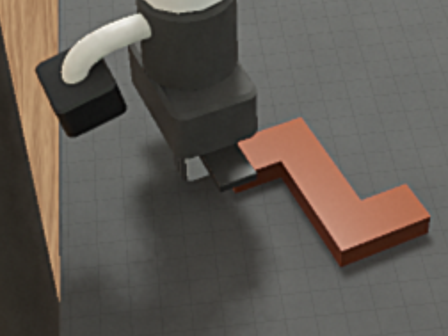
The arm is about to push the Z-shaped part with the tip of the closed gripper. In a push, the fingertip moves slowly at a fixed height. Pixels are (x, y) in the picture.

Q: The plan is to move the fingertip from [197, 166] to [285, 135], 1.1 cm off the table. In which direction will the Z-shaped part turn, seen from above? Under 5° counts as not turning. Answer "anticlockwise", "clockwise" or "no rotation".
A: clockwise

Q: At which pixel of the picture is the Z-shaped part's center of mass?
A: [319, 188]
